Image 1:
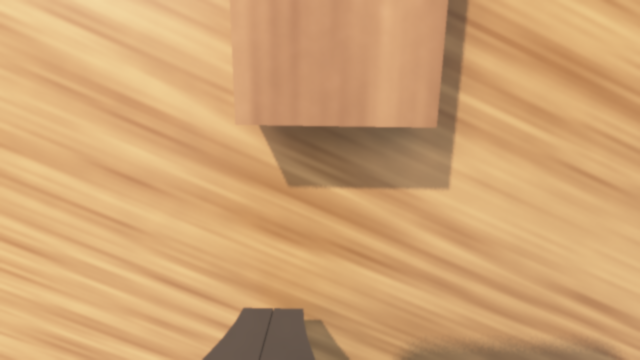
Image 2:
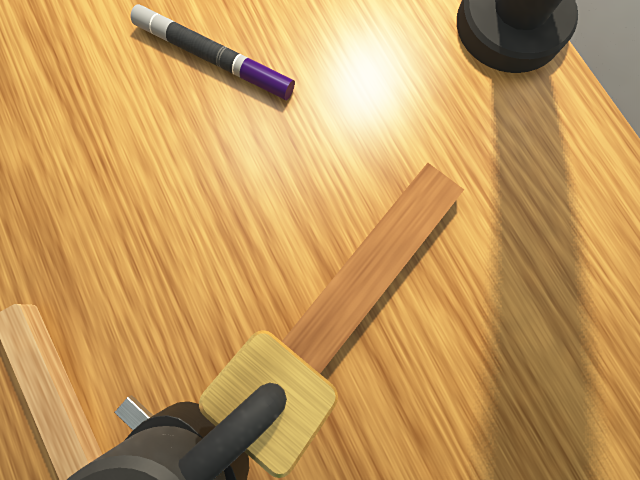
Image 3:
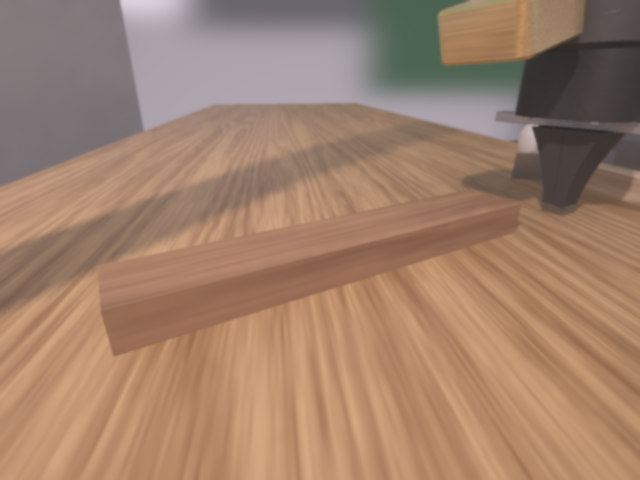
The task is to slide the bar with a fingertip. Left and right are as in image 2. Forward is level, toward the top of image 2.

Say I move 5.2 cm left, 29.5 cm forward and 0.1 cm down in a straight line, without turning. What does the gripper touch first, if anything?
The marker
